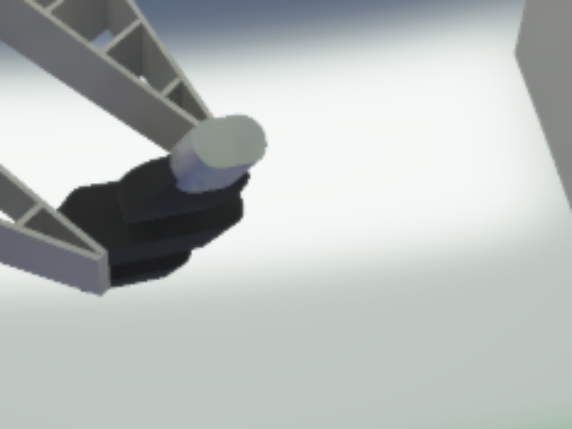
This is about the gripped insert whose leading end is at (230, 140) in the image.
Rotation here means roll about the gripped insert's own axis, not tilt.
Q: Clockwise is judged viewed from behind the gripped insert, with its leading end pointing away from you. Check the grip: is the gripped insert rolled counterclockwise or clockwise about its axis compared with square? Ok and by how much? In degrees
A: counterclockwise, 32°
